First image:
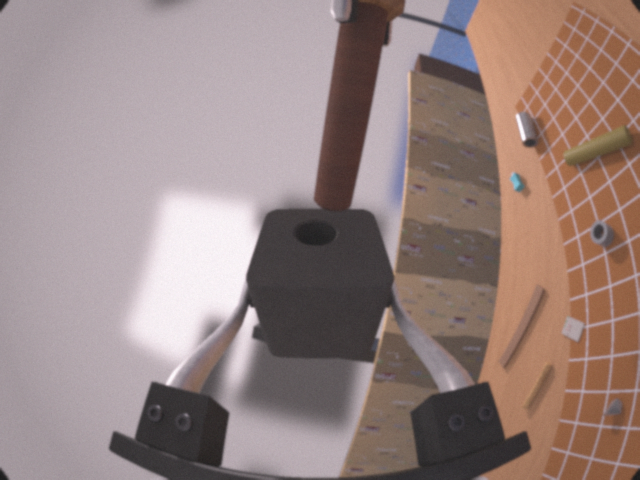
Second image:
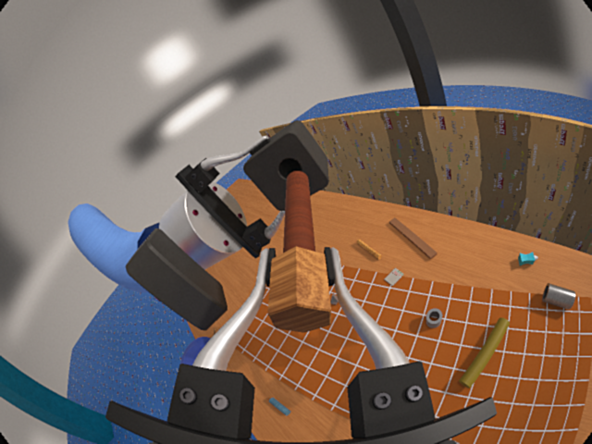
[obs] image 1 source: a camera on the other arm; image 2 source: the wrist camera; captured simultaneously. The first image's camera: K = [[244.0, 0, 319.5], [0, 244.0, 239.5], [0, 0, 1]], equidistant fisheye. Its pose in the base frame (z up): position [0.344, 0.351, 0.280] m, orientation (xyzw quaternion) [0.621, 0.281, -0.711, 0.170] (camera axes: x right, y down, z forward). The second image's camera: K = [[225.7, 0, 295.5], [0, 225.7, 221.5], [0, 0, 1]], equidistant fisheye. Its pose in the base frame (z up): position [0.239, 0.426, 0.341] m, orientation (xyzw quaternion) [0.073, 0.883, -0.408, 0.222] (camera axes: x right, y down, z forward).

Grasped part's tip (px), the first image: (332, 204)
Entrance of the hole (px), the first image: (315, 231)
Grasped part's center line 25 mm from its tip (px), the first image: (345, 129)
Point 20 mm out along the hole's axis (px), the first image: (315, 176)
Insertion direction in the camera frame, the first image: [0.00, 0.80, 0.60]
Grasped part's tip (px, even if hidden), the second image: (297, 179)
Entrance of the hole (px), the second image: (289, 169)
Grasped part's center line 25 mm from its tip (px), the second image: (298, 204)
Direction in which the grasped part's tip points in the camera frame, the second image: [-0.01, -0.65, 0.76]
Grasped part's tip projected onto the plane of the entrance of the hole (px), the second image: (298, 173)
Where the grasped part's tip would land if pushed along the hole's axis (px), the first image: (331, 226)
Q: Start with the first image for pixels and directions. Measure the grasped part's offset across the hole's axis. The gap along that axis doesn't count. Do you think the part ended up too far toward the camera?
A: No
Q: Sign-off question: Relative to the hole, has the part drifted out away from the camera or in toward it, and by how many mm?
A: Out away from the camera, 3.1 mm
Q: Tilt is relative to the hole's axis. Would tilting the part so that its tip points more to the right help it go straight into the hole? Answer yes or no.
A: yes
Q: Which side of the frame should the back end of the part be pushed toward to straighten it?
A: Left
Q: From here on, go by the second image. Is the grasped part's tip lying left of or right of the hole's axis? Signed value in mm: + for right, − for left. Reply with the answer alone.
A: 6.0
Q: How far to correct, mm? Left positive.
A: 6.0 mm
